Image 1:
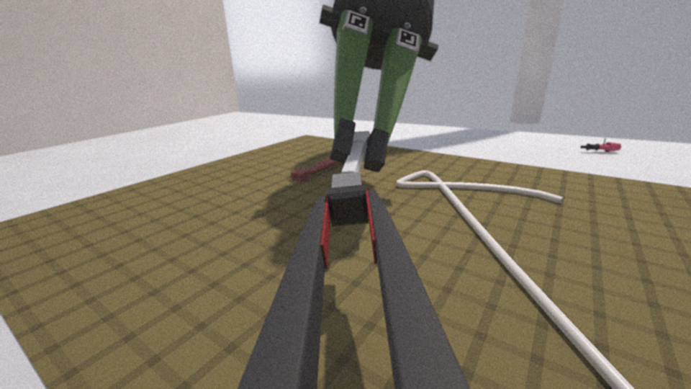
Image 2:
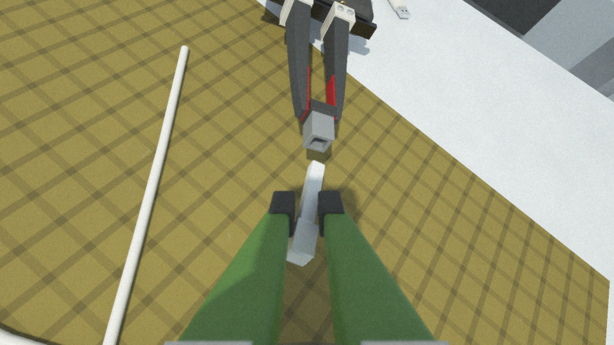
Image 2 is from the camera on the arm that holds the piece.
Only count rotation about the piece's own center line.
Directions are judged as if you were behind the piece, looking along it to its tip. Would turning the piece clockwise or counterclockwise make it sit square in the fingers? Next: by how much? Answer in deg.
25.1 deg counterclockwise

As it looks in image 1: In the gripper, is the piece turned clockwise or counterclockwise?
counterclockwise

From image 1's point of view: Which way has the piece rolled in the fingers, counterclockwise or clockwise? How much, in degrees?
25.1 deg counterclockwise

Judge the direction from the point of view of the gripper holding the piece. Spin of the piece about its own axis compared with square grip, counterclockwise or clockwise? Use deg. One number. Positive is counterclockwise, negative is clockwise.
-25.1
